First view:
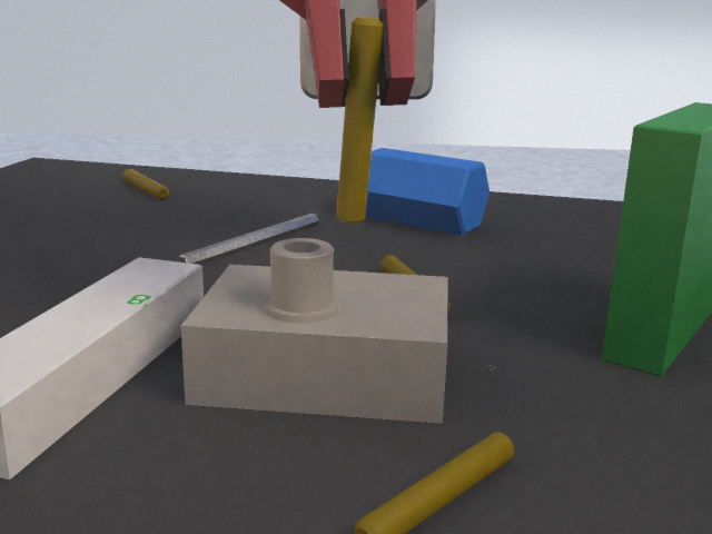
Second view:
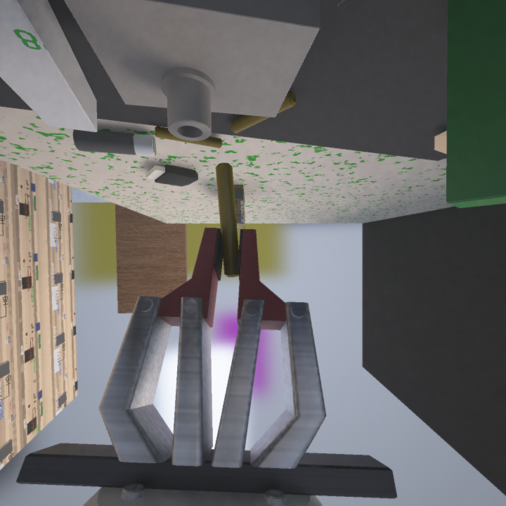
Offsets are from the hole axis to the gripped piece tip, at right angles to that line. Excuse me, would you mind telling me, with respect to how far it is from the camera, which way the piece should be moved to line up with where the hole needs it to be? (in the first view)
Farther from the camera
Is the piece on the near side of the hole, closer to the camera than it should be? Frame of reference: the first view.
Yes
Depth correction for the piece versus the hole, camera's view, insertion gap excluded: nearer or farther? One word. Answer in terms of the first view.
farther
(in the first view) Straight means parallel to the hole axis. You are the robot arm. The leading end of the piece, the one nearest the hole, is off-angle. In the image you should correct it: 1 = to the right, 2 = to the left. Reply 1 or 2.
1
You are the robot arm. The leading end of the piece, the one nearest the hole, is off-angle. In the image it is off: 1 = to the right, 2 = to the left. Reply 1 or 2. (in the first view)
2
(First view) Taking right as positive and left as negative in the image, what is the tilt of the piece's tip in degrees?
-4°
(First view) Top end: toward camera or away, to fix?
away
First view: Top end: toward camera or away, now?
toward
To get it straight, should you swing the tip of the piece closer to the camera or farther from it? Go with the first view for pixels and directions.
closer
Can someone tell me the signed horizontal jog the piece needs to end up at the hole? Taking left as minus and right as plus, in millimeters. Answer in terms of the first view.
-11.9 mm
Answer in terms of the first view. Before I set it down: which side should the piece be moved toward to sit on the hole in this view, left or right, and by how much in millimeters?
Left, 11.9 millimeters
